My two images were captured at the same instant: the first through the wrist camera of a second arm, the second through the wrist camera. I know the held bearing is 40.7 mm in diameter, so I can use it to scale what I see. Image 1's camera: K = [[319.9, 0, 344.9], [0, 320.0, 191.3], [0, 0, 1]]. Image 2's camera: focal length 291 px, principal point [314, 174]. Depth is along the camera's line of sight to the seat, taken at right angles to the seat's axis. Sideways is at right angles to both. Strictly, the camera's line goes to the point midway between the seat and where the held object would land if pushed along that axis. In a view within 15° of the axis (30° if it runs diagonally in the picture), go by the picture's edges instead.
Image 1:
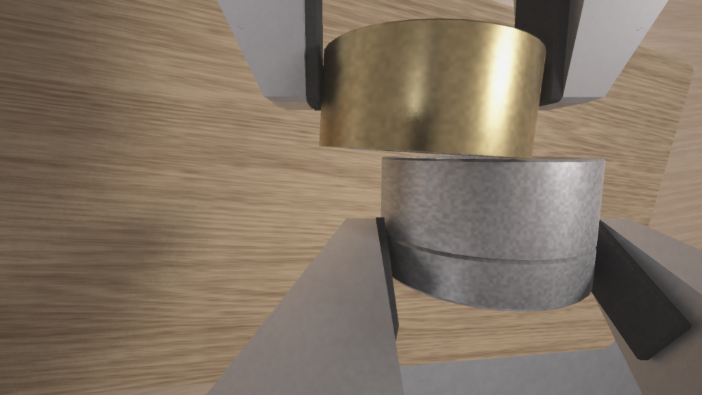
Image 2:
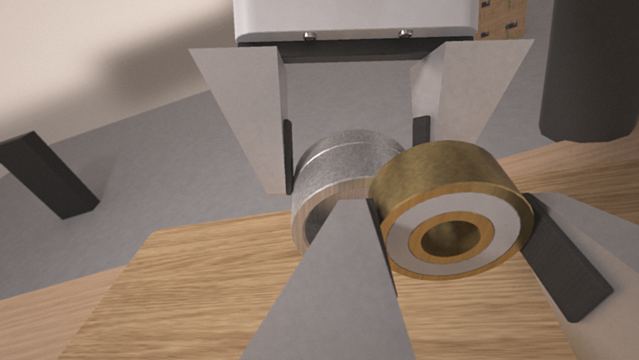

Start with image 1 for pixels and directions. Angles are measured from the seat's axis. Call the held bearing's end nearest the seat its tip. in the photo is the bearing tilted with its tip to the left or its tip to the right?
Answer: left
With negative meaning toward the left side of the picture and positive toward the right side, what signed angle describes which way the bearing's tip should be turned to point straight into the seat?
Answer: +3.3°
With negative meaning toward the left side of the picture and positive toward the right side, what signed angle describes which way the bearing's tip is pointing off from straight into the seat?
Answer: -3.3°
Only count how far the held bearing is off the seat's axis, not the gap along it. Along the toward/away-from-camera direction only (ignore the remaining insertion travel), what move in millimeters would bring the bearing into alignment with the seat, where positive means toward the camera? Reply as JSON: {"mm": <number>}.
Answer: {"mm": -24.7}
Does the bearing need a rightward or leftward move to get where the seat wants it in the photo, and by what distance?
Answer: Rightward, 13.7 mm
